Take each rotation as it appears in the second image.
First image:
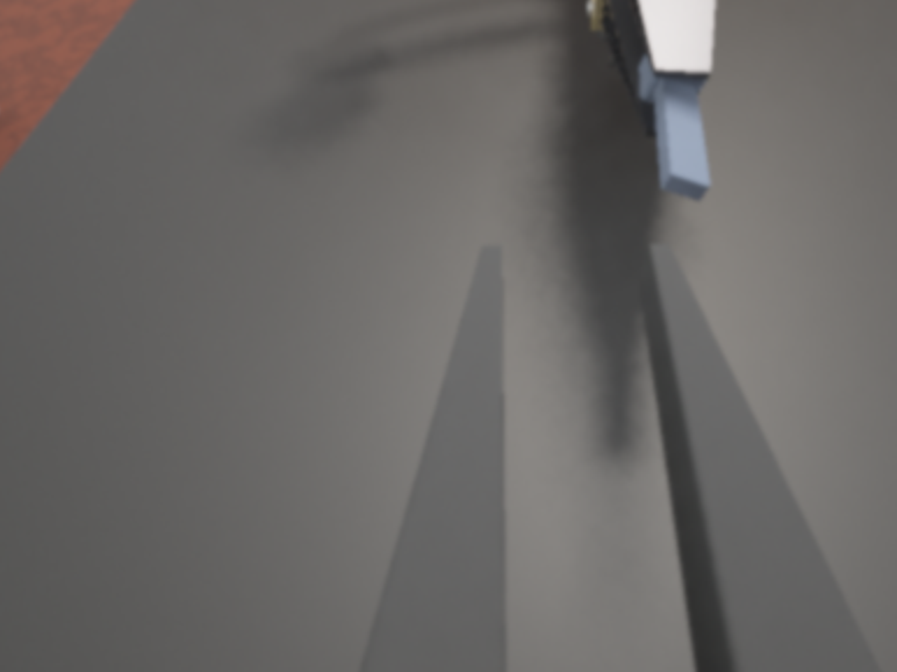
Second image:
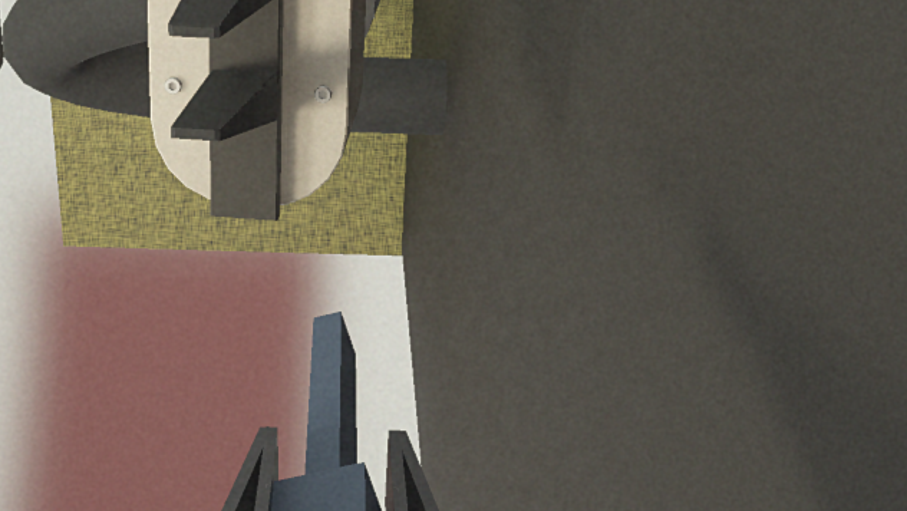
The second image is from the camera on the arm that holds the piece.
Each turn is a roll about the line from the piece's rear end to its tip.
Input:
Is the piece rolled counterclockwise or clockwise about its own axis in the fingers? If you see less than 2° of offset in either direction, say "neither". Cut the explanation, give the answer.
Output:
counterclockwise
